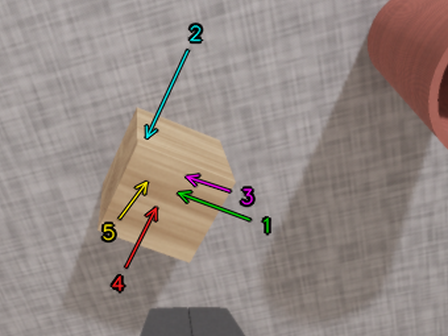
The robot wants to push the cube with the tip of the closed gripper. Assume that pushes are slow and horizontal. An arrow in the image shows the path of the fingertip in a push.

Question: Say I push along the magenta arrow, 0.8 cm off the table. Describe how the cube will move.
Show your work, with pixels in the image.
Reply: The push goes from [229, 191] to [187, 177].
In the image, it goes mostly left.
The center of mass is at [162, 182]. Projected to the push's height, it's at [160, 167].
The push's line passes through the center of mass.
Pushing left, through the center of mass, slides it with almost no turn.
Answer: It slides along with almost no turn.
